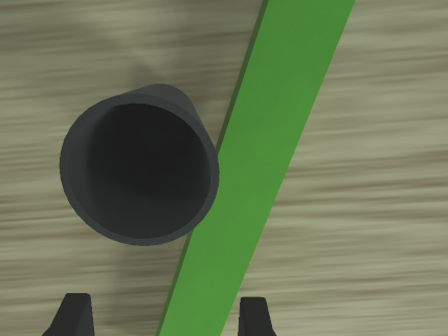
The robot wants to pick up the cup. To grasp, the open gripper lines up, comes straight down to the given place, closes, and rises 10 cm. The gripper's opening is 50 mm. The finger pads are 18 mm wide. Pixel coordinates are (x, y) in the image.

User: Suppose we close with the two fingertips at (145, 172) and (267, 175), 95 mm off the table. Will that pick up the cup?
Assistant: Yes.
